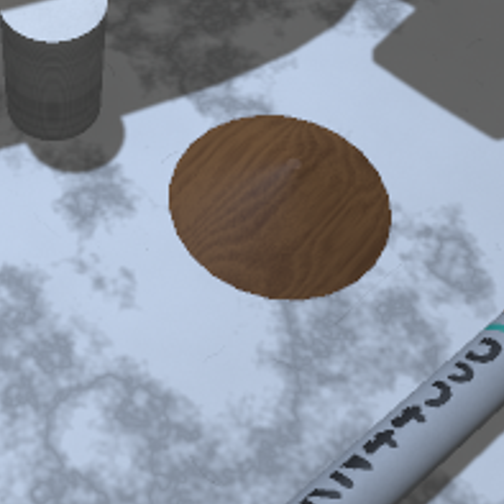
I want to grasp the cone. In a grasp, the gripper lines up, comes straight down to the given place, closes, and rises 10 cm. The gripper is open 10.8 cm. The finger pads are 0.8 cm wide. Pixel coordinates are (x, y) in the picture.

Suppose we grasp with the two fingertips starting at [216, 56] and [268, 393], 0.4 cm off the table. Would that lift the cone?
No
